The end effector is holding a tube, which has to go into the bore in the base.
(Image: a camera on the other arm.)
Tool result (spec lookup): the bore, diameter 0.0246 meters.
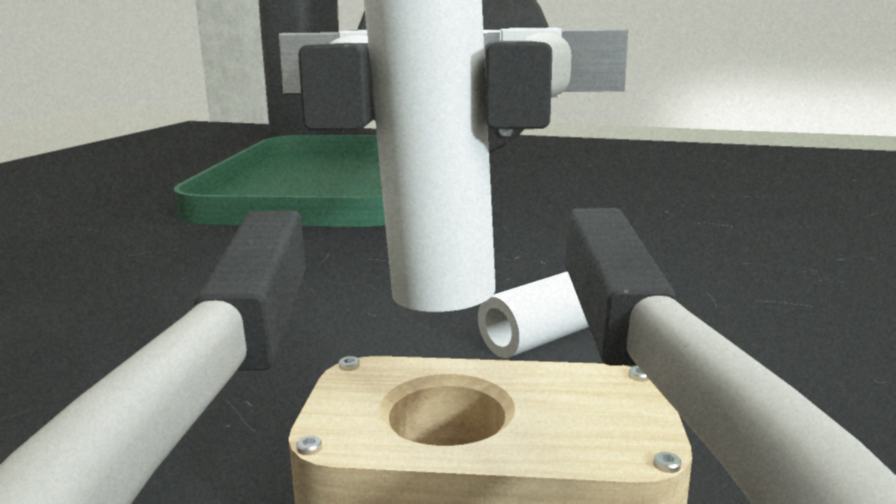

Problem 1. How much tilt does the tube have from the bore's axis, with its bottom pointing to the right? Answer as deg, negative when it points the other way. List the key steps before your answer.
Bottom at [443, 290]
50 mm back along its center line: [424, 18]
If it were straight, that would be at [439, 17]
The difference has a component of 15.0 px to the left
At about 5.88 px/mm, that's 15.0 / 5.88 = 2.6 mm
Its upper end leans asin(2.6 / 50) = 3° that way, so its bottom points to the right
Answer: 3
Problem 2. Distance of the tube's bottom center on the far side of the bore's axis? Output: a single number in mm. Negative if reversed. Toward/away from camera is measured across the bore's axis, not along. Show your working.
Bottom at [443, 290], bore at [446, 406]
Gap along the axis ≈ 27.9 mm
Pushed straight in, it lands at [445, 417]
Its miss has a component of 10.6 px nearer to the camera
Scale that way ≈ 2.57 px/mm
Offset = 10.6 / 2.57 = 4.1 mm
Answer: -4.1
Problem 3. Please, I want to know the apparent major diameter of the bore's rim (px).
117 px
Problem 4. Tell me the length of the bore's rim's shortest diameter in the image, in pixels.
62 px
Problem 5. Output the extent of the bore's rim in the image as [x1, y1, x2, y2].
[388, 378, 505, 440]
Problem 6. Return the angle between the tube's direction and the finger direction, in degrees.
92°
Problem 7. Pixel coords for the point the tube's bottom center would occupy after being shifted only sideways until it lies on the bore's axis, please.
[444, 283]
